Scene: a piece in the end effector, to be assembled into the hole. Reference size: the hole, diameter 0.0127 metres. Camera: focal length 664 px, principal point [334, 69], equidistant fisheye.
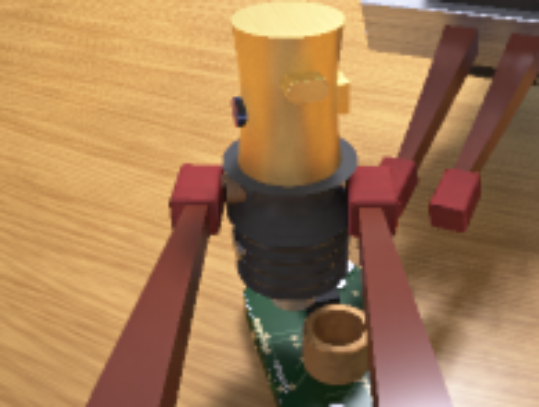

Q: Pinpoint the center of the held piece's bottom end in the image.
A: [293, 296]
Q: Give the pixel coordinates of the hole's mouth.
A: [338, 327]
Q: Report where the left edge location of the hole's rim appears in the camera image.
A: [312, 327]
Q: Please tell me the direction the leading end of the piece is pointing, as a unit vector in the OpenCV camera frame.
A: [-0.01, 0.92, 0.39]
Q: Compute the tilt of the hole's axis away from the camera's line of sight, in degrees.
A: 45.0 degrees
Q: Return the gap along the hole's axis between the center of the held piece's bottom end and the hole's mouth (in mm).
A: 2 mm
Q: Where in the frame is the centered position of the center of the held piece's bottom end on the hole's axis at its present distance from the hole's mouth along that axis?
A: [338, 320]
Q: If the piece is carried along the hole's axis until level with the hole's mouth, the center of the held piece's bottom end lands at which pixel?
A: [293, 302]
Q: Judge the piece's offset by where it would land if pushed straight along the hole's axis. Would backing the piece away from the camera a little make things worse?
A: Yes
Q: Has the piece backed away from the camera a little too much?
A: Yes
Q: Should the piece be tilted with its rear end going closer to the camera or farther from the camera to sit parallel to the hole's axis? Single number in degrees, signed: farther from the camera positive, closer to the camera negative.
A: 0.0
